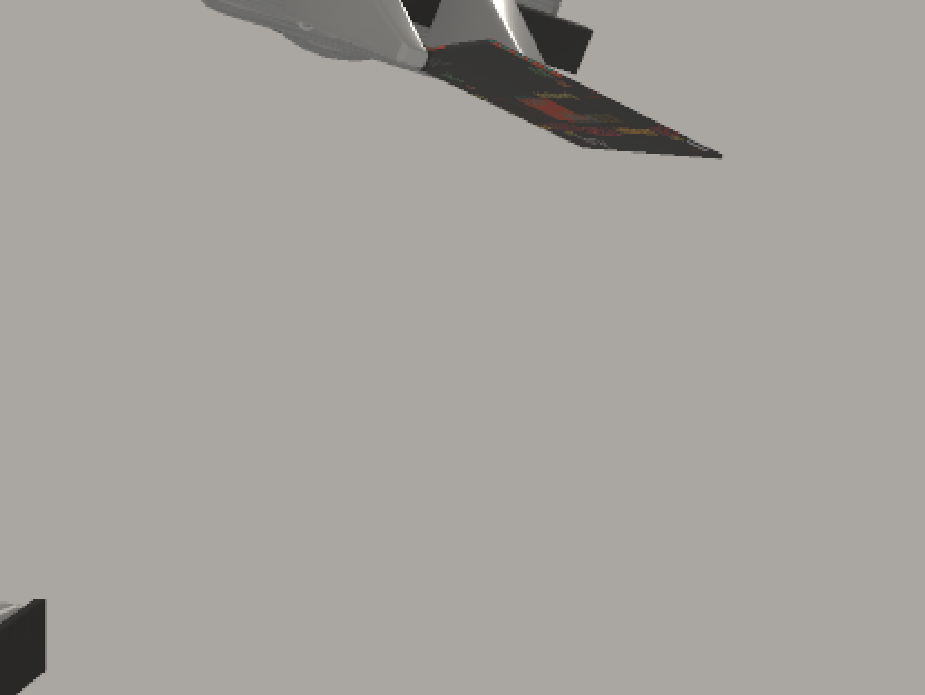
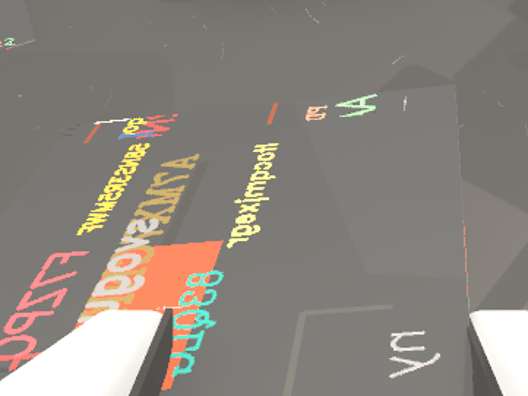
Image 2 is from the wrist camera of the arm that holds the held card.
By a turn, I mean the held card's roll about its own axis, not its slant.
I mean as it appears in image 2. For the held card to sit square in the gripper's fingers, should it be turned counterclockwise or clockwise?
clockwise
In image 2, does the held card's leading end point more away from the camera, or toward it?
away
